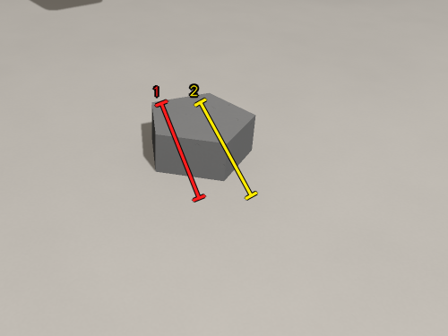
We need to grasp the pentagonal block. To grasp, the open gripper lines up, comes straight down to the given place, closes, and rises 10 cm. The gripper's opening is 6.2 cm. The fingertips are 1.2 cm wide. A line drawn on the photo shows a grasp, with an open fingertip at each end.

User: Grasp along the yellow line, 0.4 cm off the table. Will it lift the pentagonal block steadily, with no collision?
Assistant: Yes
